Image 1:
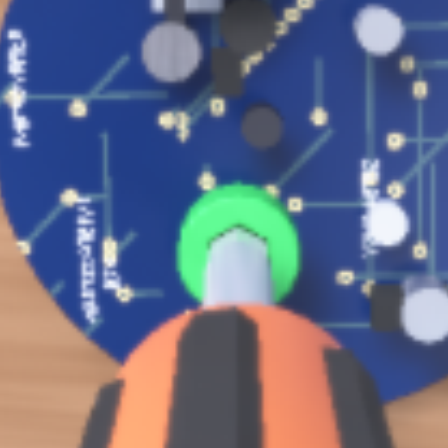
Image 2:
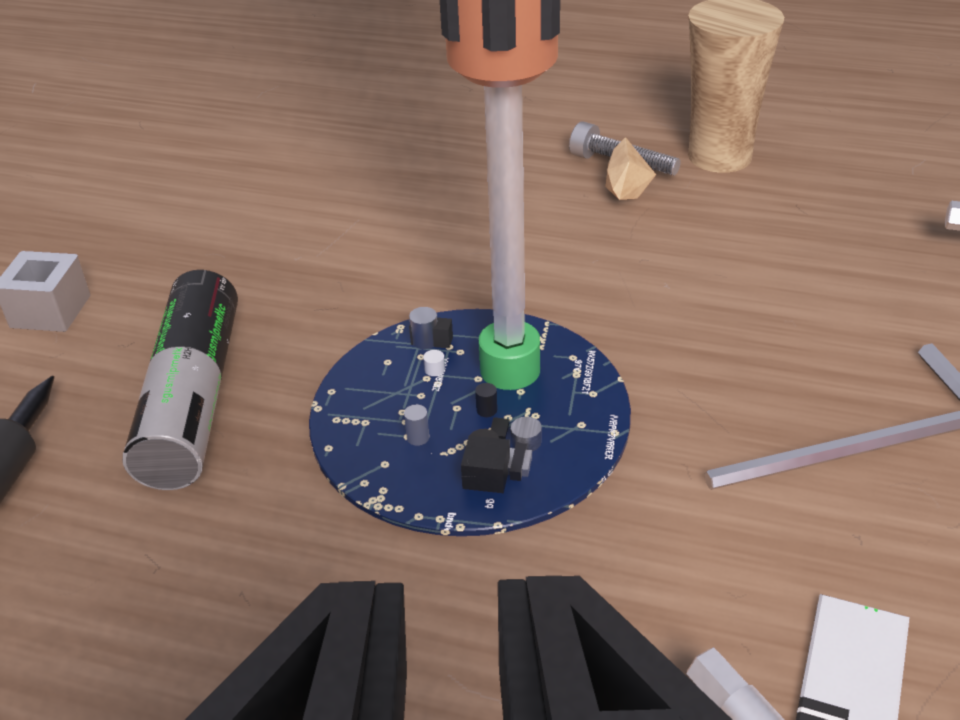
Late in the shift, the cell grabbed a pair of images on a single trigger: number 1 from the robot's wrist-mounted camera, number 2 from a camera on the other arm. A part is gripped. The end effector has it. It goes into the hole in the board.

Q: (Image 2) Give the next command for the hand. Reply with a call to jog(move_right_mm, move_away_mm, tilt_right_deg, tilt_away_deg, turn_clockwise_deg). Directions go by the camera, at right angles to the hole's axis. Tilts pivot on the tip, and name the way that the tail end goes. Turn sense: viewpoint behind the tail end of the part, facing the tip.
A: jog(-0.1, 0.1, 0, 0, 0)
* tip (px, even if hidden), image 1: [238, 257]
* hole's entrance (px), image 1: [239, 257]
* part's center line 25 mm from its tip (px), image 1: [238, 301]
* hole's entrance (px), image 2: [509, 337]
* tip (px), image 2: [509, 337]
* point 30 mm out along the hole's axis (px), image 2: [506, 240]
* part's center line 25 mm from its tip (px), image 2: [507, 257]
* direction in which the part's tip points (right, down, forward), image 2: [0.04, 0.76, 0.65]
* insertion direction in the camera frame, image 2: [0.04, 0.76, 0.65]
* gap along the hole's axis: 0.2 mm
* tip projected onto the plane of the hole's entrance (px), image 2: [509, 337]
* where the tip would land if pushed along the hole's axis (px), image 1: [238, 257]
